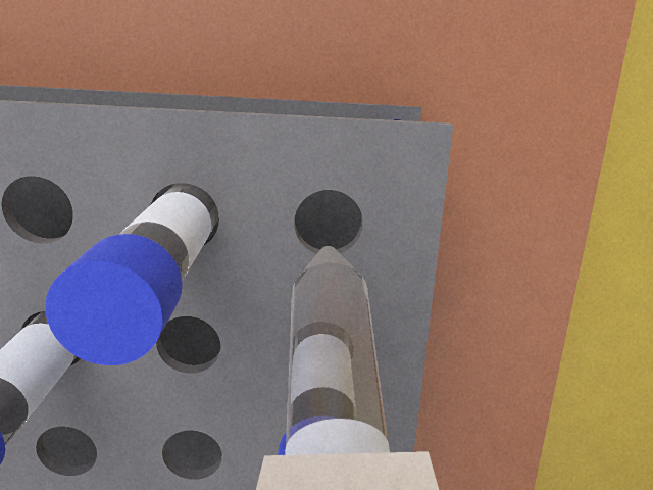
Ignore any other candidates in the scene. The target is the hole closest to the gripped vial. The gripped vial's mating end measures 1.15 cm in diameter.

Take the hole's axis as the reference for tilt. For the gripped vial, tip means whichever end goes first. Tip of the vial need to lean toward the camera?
No

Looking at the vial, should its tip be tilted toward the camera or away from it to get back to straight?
away

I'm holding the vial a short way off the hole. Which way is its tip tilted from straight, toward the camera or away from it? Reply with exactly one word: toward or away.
toward
